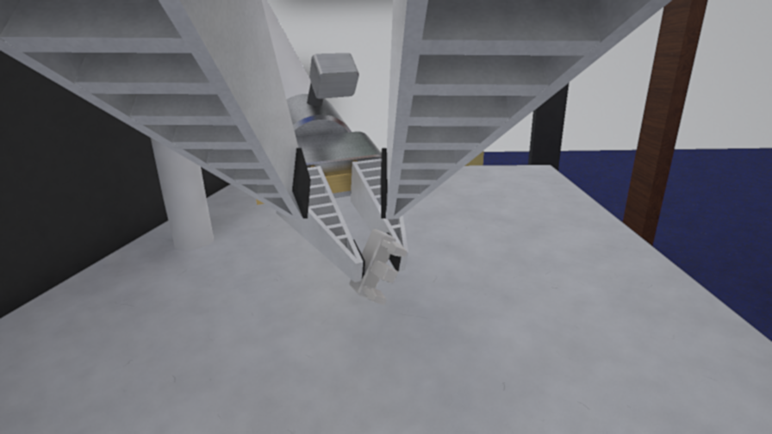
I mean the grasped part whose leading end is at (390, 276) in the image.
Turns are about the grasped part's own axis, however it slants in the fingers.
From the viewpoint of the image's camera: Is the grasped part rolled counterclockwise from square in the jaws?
No

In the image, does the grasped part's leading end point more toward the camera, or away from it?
Toward
